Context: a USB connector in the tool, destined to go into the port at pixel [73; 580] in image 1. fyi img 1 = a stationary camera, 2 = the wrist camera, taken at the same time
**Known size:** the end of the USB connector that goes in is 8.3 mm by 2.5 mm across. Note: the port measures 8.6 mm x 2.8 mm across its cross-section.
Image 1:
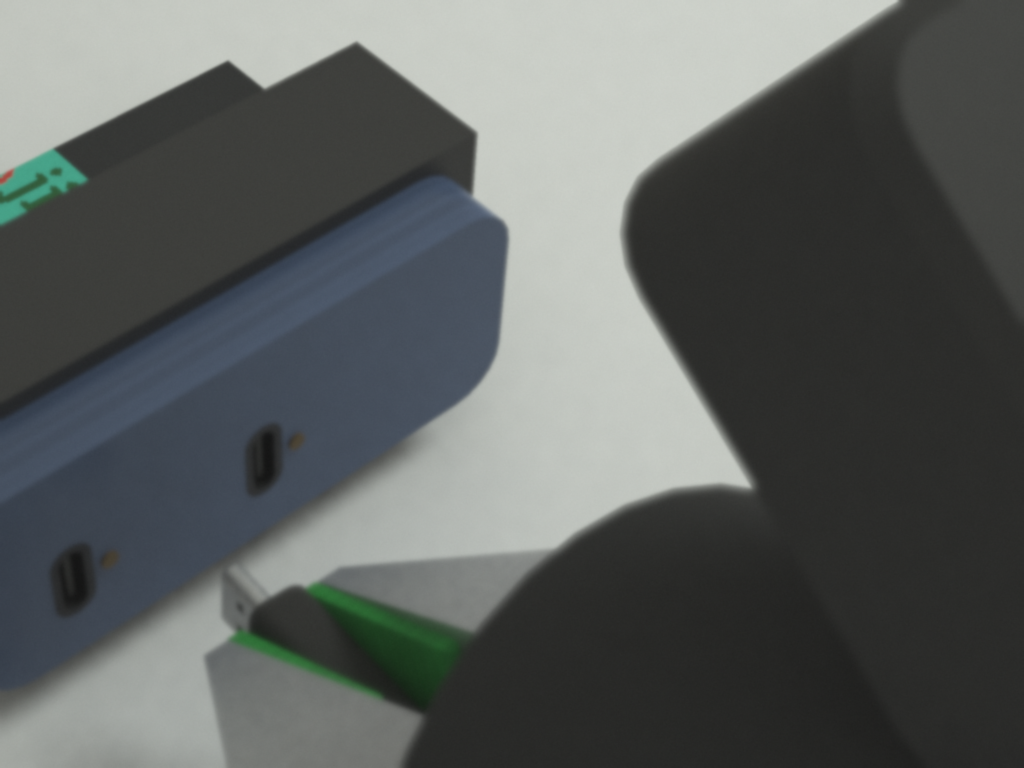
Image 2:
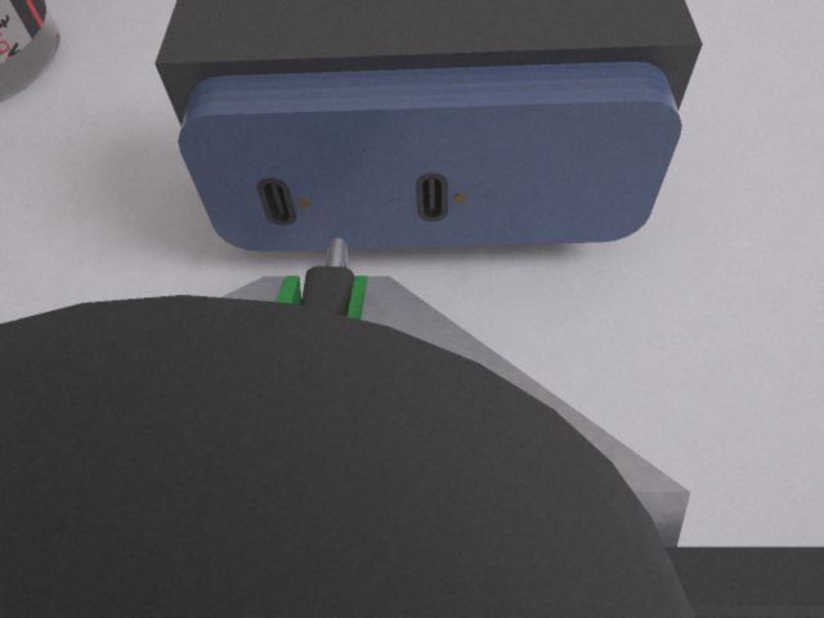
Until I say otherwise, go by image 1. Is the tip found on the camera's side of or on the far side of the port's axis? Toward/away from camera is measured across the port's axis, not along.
far side
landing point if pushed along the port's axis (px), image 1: (159, 521)
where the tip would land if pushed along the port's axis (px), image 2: (344, 197)
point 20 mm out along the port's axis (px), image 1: (199, 711)
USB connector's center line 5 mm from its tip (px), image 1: (260, 623)
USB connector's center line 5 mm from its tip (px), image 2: (336, 284)
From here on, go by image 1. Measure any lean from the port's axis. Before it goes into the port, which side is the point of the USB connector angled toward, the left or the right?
It's angled toward the right.
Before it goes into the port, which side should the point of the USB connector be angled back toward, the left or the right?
It should be angled back toward the left.
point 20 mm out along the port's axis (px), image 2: (260, 310)
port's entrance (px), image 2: (277, 202)
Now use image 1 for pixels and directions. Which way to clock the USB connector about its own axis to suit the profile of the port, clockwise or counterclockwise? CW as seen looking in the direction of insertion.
counterclockwise
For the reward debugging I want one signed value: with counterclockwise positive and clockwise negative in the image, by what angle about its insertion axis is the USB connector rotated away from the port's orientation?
-2°
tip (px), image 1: (230, 591)
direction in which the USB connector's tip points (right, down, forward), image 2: [0.04, -0.83, 0.56]
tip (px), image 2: (339, 256)
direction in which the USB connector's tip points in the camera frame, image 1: [-0.66, -0.59, 0.47]
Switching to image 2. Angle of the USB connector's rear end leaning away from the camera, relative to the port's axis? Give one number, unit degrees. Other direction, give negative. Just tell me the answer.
1
